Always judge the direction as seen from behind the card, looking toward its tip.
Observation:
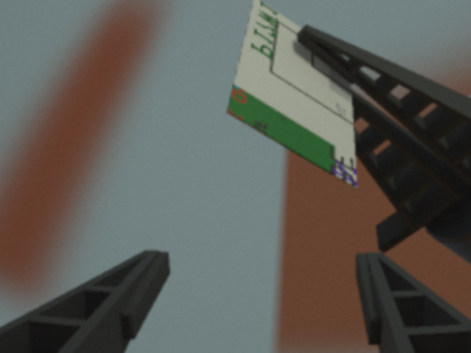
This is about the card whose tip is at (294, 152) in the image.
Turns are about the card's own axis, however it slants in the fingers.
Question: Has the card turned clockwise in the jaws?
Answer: Yes
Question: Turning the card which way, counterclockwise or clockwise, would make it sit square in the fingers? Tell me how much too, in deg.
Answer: Counterclockwise, 5 degrees
